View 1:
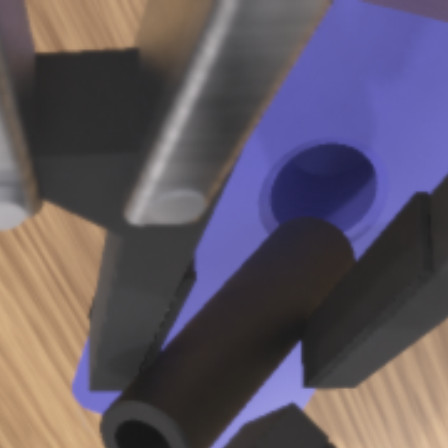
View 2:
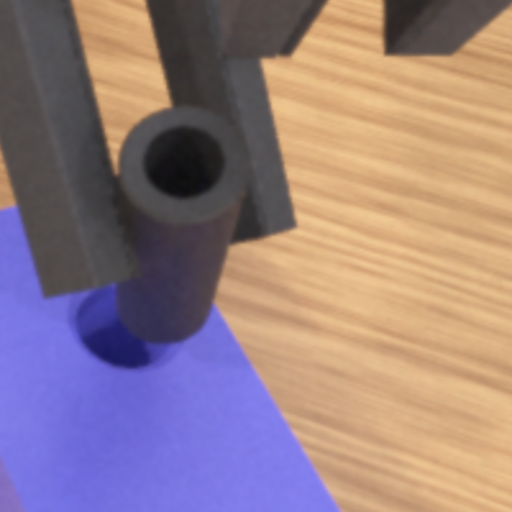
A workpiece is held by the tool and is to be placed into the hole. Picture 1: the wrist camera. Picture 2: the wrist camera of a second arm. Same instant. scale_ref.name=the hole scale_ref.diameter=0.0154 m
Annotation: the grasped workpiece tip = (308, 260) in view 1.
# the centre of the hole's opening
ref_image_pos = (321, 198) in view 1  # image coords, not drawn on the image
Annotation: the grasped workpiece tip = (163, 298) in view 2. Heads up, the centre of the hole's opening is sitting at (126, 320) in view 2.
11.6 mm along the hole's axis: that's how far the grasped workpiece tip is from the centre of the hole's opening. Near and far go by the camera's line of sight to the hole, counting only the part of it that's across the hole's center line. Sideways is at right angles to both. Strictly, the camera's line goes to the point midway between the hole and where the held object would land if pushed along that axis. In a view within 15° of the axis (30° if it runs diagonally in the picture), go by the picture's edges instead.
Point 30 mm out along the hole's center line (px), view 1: (303, 298)
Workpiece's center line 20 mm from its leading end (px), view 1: (243, 332)
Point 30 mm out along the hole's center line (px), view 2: (178, 199)
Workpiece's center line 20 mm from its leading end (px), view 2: (170, 250)
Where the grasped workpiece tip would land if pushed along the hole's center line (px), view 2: (144, 340)
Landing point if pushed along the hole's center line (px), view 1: (314, 224)
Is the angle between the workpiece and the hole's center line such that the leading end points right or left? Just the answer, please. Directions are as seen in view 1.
Right
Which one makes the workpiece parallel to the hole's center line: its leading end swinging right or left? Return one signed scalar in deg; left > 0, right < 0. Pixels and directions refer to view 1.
20
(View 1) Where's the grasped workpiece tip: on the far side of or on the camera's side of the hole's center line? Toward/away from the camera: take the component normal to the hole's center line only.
Far side
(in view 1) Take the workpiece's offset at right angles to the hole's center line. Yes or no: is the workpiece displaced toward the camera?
No
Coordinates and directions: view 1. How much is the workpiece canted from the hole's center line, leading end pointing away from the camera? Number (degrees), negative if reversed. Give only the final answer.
-4
